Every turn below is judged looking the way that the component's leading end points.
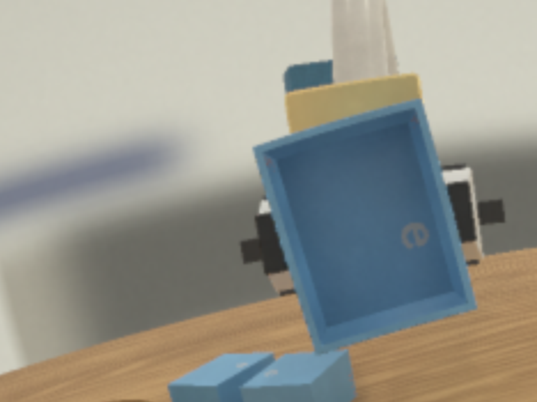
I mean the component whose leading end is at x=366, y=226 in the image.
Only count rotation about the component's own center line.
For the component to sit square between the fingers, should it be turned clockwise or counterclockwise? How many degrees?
Counterclockwise, 7°
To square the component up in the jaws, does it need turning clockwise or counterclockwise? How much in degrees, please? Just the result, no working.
Counterclockwise, 7°
